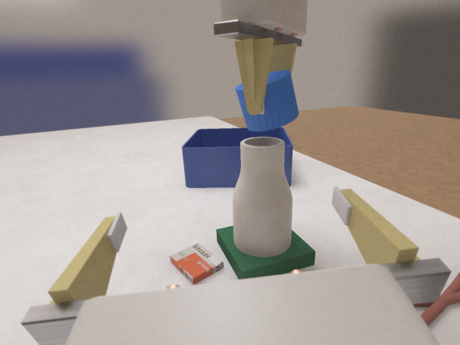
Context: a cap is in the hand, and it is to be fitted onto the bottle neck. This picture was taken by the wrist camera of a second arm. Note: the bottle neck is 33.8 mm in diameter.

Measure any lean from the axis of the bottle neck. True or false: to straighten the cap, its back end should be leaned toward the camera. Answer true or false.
false
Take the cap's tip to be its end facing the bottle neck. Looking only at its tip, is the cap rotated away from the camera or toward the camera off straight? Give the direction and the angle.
Away from the camera, 9°
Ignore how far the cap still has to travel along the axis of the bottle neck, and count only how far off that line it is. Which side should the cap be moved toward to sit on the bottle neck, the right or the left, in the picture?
left
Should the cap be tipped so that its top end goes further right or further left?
right
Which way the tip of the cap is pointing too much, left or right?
It points too much to the right.
